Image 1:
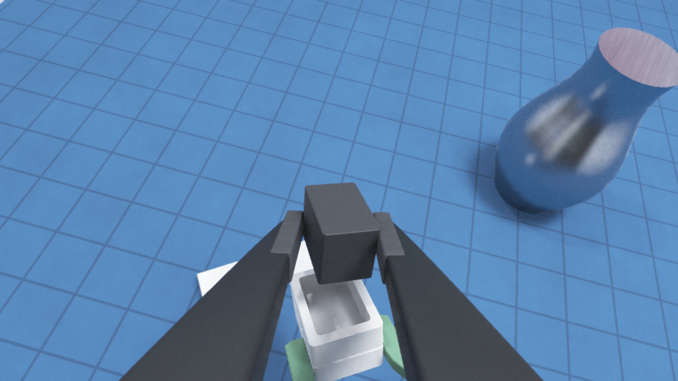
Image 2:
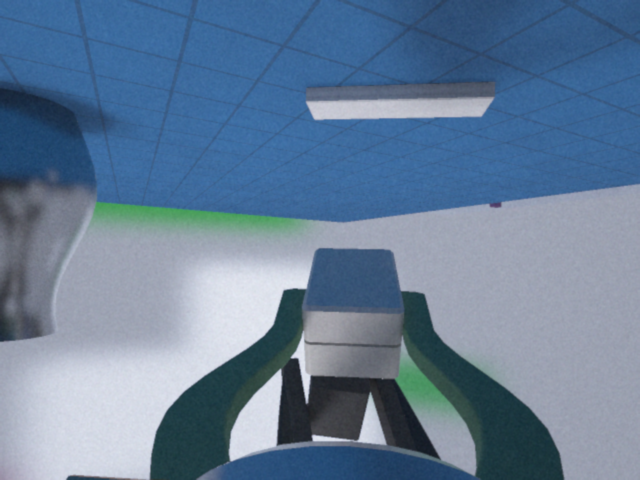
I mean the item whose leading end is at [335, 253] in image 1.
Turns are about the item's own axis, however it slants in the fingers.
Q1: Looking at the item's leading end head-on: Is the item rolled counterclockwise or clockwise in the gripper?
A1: Clockwise
